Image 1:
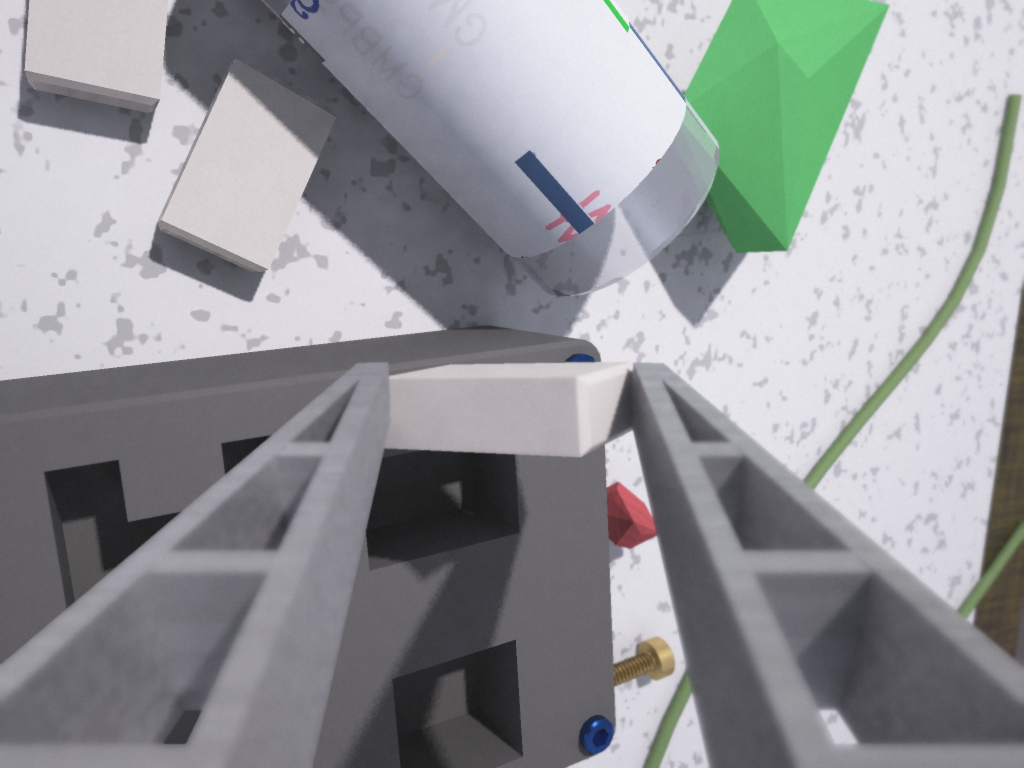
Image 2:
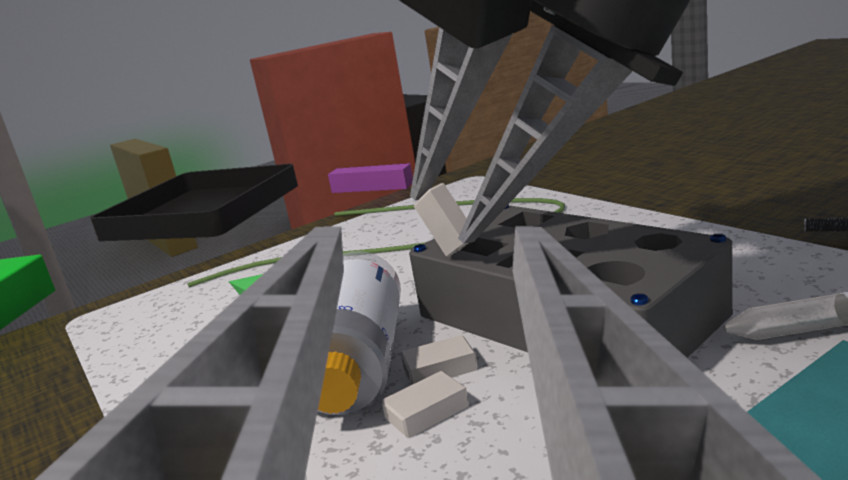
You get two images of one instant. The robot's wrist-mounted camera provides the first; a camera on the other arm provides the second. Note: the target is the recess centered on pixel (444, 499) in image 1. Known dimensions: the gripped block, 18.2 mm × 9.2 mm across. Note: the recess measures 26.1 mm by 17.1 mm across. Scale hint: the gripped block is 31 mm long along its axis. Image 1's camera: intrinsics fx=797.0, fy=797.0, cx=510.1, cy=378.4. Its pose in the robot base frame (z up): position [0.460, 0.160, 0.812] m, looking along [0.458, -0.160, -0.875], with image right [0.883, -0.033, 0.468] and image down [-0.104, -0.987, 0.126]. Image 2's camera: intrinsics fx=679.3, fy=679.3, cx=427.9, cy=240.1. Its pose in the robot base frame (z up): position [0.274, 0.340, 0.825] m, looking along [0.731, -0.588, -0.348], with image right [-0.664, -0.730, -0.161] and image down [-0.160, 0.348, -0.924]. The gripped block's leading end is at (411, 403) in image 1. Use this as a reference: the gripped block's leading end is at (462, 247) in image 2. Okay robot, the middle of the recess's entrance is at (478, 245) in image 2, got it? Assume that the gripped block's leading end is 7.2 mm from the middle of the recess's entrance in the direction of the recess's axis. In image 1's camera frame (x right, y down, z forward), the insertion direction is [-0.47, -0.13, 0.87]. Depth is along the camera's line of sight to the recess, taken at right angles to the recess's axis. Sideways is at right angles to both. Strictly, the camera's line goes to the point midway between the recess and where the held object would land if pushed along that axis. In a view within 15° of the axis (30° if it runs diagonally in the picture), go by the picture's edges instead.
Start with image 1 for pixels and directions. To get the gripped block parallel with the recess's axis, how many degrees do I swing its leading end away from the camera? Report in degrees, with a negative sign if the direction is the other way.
+27
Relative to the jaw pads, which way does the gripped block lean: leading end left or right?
Left
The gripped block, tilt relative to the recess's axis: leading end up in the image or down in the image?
Down
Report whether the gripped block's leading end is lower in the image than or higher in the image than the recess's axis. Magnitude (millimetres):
Higher, 10.1 mm
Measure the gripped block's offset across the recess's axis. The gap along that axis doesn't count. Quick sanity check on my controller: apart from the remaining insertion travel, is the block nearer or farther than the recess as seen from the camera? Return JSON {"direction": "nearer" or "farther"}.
{"direction": "nearer"}
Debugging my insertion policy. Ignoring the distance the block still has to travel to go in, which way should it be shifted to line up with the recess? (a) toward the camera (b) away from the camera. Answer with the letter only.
b
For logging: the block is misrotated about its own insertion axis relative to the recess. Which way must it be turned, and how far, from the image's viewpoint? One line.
counterclockwise 3 degrees
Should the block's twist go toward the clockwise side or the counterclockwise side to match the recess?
counterclockwise
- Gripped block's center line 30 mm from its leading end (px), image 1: (608, 405)
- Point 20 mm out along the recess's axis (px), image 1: (502, 537)
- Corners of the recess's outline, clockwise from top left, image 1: (359, 462), (513, 433), (519, 532), (369, 570)
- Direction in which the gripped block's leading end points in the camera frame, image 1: [-0.88, 0.01, 0.48]
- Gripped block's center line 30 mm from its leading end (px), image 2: (428, 195)
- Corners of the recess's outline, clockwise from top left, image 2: (448, 247), (471, 236), (509, 243), (487, 256)
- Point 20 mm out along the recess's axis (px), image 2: (473, 208)
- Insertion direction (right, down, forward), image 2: [0.16, 0.92, 0.35]
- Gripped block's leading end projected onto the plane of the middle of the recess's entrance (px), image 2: (464, 261)
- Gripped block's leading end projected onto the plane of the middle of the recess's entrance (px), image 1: (394, 396)
